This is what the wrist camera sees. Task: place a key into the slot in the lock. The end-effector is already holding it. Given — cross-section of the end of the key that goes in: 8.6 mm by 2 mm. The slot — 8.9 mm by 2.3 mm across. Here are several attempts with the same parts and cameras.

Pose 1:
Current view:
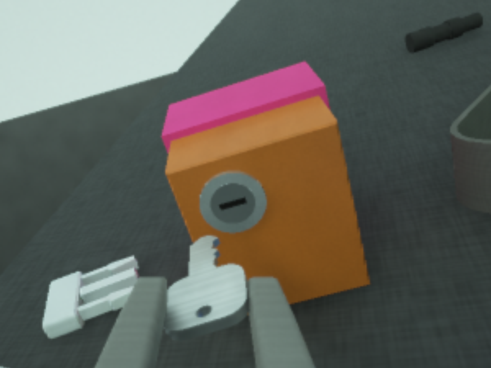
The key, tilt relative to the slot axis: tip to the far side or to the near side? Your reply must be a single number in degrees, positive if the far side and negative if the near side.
2
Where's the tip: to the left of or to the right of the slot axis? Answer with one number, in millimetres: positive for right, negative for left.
-8.7
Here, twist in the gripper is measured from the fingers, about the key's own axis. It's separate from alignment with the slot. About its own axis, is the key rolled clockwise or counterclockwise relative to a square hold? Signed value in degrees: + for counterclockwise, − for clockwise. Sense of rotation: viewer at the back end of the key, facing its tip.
20
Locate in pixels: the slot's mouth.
(232, 203)
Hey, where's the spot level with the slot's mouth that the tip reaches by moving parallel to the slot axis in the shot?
(206, 205)
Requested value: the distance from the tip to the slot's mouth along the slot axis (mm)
21.4

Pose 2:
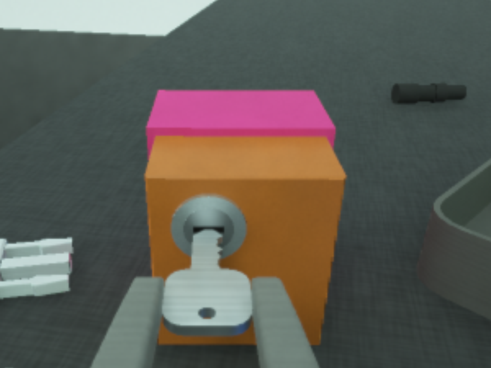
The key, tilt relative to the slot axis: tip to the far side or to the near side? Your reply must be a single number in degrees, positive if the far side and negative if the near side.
0
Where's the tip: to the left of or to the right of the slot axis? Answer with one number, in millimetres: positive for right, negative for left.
0.0
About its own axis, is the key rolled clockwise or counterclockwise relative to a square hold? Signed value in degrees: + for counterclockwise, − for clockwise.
0
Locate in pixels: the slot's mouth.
(208, 229)
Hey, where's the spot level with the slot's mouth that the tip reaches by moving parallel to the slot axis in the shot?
(208, 229)
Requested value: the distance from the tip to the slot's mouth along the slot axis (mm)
1.6

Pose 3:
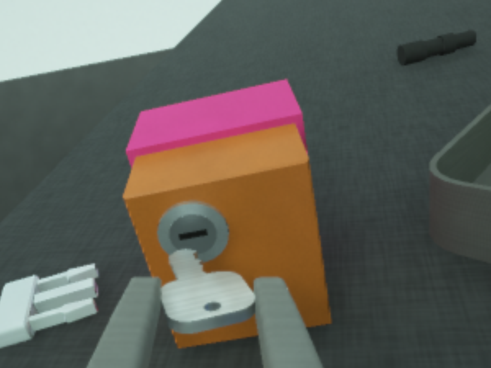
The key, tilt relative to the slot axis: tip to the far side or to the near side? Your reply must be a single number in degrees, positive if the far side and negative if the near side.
14
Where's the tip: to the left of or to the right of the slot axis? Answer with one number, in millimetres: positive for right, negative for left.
-2.9
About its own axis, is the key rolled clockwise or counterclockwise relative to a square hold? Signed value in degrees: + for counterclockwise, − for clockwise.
6
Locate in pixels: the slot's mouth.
(193, 234)
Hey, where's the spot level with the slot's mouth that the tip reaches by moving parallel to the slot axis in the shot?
(183, 234)
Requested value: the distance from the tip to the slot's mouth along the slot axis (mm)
9.9

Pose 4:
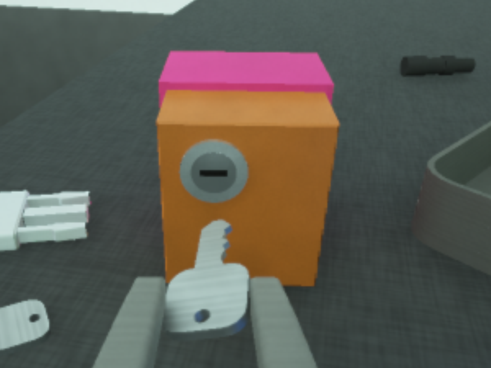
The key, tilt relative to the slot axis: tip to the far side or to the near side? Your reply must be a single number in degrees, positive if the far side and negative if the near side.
-5
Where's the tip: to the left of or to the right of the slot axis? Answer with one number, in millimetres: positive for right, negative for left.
2.3
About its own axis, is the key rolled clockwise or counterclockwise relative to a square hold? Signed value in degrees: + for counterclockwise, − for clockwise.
17
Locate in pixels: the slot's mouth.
(213, 173)
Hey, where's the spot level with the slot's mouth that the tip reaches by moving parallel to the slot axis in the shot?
(220, 182)
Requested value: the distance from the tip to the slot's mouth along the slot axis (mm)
23.6
